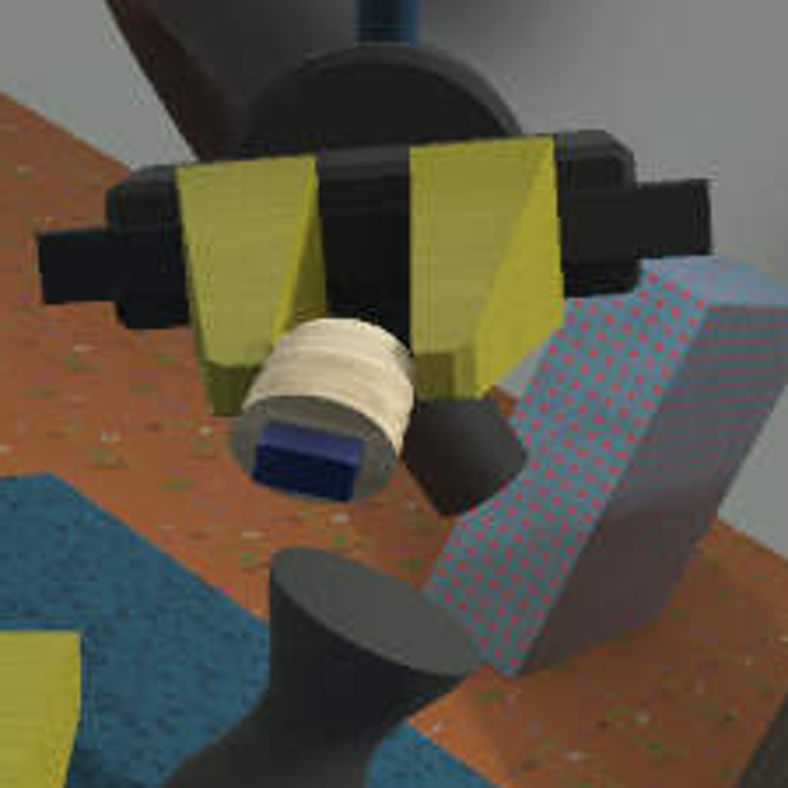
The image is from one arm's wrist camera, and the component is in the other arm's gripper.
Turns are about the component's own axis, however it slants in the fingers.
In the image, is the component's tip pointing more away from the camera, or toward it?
Toward
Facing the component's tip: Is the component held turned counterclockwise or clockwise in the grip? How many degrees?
Clockwise, 15°
